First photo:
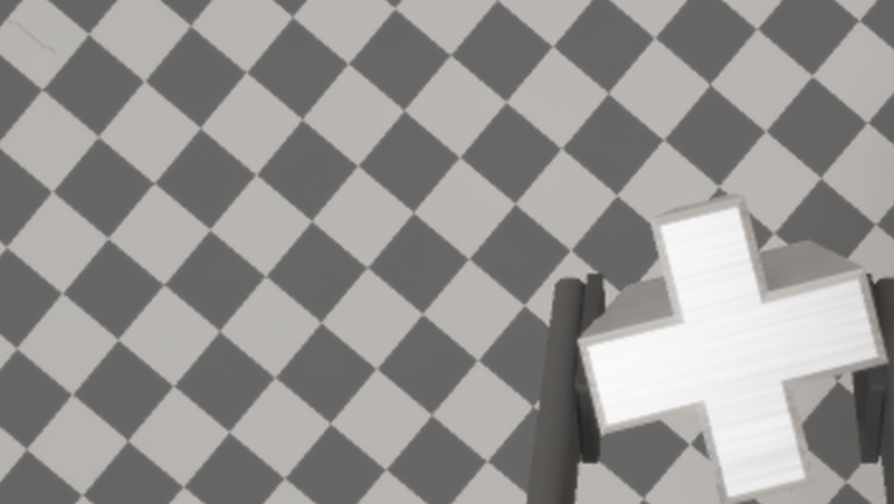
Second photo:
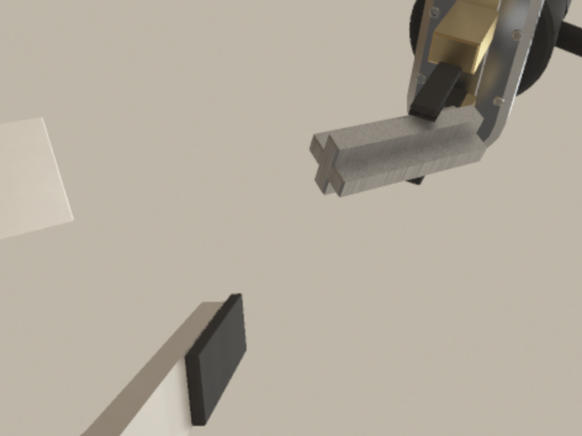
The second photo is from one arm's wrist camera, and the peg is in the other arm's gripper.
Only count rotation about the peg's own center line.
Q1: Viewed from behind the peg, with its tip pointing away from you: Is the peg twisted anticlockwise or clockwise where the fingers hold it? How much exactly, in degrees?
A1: Anticlockwise, 14 deg
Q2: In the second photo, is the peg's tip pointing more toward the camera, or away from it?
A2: Toward
